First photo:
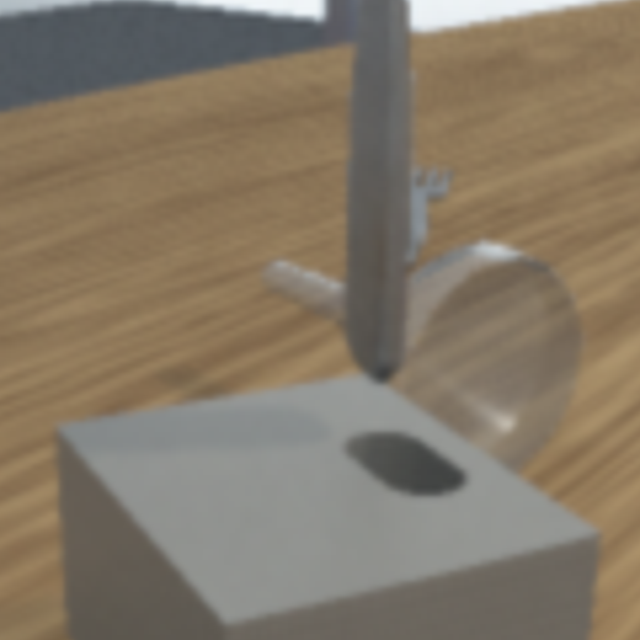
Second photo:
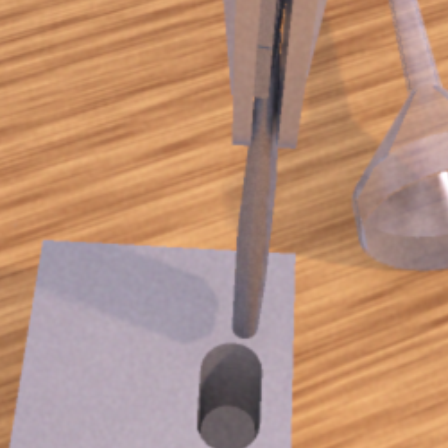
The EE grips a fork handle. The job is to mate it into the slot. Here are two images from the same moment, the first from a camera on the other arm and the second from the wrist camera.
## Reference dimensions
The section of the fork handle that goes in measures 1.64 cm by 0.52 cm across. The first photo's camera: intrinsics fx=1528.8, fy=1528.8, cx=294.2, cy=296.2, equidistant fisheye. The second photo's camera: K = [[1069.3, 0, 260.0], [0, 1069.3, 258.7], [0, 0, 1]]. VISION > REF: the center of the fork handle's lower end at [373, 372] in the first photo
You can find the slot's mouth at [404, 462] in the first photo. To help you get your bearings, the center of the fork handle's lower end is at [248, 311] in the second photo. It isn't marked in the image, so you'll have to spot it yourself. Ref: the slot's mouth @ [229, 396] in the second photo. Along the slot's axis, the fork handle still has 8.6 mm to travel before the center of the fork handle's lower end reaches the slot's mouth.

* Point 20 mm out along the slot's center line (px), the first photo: [409, 336]
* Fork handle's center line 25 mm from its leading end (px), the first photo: [377, 217]
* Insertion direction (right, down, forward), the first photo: [-0.01, 0.95, 0.31]
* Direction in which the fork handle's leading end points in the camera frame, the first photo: [-0.01, 0.95, 0.31]
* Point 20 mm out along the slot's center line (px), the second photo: [232, 355]
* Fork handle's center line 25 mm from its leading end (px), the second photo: [253, 250]
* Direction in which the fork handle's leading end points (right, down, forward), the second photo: [-0.05, 0.50, 0.87]
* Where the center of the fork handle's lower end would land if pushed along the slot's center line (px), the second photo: [246, 329]
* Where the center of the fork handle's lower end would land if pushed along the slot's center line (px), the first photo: [371, 422]

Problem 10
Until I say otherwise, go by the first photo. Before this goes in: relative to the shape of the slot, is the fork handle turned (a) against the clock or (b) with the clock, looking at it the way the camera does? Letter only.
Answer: b

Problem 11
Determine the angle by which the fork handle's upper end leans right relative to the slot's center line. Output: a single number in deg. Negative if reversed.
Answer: 0

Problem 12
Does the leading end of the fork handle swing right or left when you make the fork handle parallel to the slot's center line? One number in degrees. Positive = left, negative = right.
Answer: 0

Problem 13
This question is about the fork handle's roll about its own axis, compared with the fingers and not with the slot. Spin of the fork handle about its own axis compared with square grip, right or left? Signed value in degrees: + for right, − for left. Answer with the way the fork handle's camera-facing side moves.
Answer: -6

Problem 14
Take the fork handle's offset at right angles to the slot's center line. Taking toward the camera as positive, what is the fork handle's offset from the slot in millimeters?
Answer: -15 mm

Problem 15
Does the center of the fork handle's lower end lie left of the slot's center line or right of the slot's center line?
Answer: Left

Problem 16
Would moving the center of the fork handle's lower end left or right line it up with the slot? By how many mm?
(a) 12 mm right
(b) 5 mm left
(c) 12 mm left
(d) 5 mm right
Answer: d
